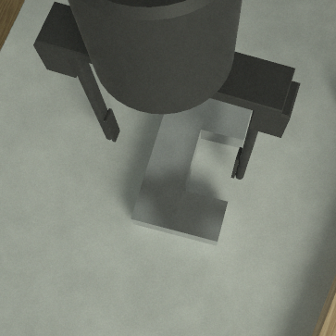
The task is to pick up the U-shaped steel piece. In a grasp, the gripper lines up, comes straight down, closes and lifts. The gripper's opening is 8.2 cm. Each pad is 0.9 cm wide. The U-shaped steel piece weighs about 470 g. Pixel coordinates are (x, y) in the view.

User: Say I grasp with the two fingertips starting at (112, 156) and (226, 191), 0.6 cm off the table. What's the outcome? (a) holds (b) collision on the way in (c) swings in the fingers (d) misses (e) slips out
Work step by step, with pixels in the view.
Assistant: Way in: clear.
The fingers overlap it by 0.8 cm from their tips.
Width at the pads: 2.7 cm
Once gripped, the pads press on it head-on.
Weight: about 470 g
Center of mass: (188, 162), 1.6 cm horizontally from the middle of where it's gripped
The pads can hold that.
Answer: a
